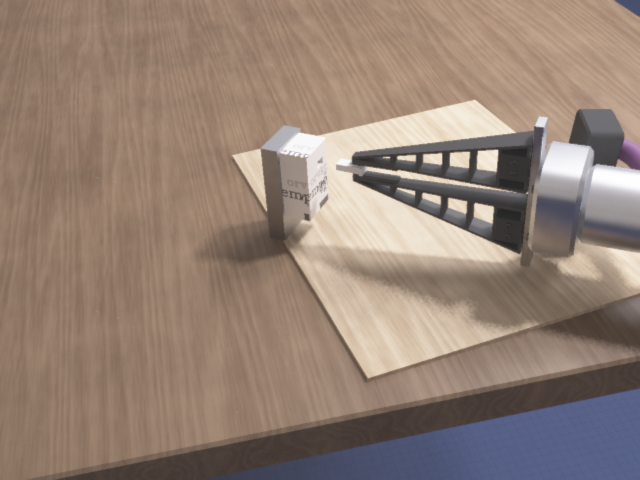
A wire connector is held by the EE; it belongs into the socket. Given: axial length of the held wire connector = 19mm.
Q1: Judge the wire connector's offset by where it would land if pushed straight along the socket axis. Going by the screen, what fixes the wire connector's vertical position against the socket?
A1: Bring it lower
